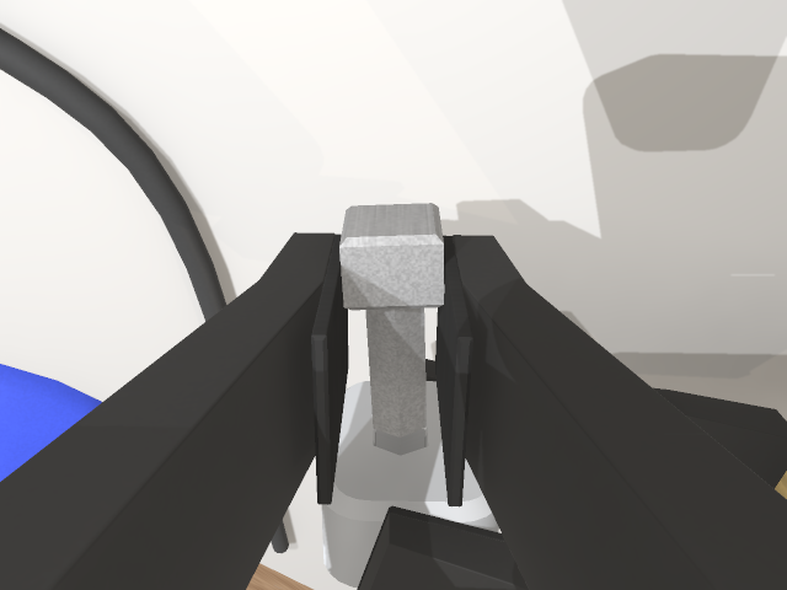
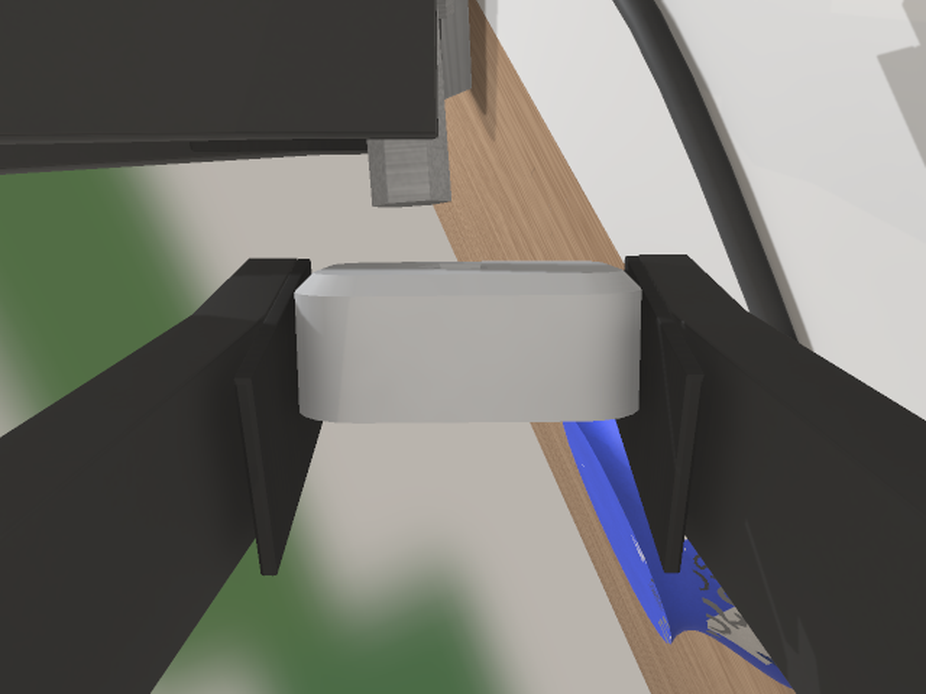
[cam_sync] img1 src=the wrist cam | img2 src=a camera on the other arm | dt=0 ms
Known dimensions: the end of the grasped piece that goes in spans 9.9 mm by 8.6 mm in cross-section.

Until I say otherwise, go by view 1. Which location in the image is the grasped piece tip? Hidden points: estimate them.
(399, 418)
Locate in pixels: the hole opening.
(400, 436)
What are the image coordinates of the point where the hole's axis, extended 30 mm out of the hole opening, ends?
(403, 278)
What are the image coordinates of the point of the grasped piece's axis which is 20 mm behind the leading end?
(395, 310)
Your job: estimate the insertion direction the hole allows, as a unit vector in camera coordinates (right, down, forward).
[-0.01, 0.91, 0.41]
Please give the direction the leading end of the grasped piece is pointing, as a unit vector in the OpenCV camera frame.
[0.04, 0.88, 0.46]
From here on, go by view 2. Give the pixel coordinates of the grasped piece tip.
(412, 204)
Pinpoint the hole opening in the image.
(460, 266)
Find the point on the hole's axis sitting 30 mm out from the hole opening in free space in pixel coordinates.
(457, 15)
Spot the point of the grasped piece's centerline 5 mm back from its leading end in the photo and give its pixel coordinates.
(408, 163)
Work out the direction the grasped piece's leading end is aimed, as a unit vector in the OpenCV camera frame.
[0.07, 0.99, 0.10]
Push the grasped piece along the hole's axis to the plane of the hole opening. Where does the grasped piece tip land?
(413, 266)
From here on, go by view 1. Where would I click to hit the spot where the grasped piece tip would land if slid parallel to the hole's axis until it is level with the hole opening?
(399, 457)
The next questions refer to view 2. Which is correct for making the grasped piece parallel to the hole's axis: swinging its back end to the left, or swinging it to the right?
Right
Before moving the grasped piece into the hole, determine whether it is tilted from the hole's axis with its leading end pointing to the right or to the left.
Right
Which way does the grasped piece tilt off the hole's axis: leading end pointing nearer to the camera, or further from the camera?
Nearer
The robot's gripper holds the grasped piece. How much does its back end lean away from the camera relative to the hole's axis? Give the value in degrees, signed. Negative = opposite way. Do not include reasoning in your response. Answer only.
3
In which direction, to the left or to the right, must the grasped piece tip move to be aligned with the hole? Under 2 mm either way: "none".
Right
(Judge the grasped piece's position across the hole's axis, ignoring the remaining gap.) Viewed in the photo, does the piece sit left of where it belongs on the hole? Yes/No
Yes
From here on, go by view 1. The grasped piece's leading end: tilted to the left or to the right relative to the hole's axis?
Right
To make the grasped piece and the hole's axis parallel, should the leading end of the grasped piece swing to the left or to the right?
Left
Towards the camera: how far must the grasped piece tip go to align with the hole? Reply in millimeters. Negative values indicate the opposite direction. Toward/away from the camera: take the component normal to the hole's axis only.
-5.9
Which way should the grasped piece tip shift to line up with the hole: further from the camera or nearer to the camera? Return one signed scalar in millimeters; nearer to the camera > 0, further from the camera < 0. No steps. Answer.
-5.9
